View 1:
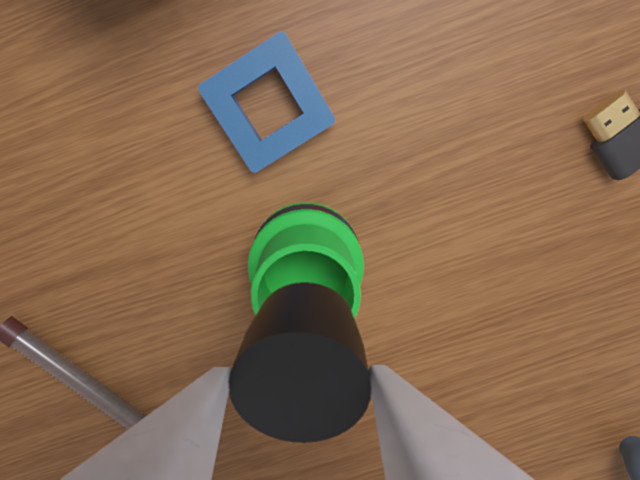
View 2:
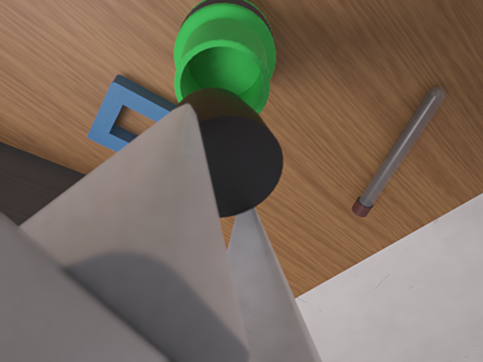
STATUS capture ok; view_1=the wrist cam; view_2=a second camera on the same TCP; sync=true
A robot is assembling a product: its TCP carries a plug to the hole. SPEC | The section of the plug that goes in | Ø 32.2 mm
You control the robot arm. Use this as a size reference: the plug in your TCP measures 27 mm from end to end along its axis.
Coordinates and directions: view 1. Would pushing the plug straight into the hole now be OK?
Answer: Not yet. Tilt the plug's tail end 3 degrees right and 11 degrees closer to the camera, pivoting on its leading end. Move the plug 2.8 mm farther from the camera. Then slide it straight in.
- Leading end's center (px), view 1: [305, 323]
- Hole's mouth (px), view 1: [305, 297]
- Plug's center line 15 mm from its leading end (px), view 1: [302, 357]
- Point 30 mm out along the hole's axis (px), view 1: [305, 336]
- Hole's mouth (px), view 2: [222, 88]
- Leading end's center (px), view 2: [211, 126]
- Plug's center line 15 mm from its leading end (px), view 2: [218, 149]
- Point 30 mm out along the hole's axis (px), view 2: [218, 127]
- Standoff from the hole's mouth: 27.4 mm
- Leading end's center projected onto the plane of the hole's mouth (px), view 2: [215, 91]
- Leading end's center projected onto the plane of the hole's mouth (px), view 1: [306, 289]
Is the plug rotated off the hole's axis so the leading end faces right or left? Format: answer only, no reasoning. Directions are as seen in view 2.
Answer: Left
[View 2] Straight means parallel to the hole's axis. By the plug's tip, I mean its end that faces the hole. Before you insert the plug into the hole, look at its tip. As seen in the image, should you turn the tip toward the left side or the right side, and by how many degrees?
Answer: The right side, 11 degrees
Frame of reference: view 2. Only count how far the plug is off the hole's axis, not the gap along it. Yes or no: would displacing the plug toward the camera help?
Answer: Yes
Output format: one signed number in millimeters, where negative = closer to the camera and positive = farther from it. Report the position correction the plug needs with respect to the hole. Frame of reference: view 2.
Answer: -1.5
